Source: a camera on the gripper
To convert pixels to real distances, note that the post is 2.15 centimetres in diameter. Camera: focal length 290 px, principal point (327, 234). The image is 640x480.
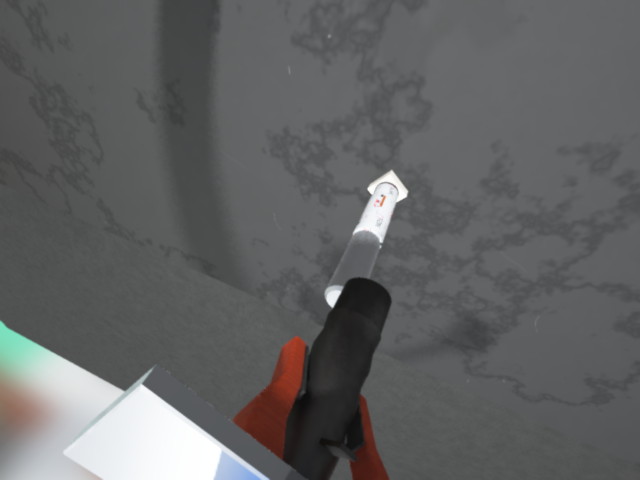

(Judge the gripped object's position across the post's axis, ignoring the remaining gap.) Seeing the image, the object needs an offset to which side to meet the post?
The left
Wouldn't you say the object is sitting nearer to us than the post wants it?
Yes
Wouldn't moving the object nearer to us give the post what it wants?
No
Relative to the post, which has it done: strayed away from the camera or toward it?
toward
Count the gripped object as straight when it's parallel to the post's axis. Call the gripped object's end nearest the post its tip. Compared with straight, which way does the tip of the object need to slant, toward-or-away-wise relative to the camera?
Away from the camera
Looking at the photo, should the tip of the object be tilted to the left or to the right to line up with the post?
To the left.
